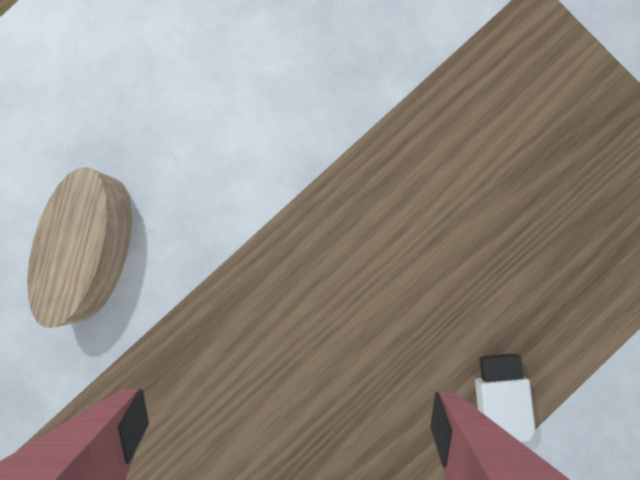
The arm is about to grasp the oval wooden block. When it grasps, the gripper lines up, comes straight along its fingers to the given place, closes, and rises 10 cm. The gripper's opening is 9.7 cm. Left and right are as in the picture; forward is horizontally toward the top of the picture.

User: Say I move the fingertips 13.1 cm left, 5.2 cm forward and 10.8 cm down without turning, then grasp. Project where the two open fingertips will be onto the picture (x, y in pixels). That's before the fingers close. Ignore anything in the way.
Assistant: (7, 257) and (167, 259)

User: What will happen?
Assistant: It's held firmly, and lifts cleanly.

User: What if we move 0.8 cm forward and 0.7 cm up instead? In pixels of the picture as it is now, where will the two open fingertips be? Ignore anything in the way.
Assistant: (137, 389) and (438, 392)

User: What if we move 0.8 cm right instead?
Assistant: (169, 406) and (455, 409)

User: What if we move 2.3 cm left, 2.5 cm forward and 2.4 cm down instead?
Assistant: (115, 320) and (357, 323)

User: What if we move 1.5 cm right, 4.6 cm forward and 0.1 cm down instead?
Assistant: (194, 270) and (473, 273)
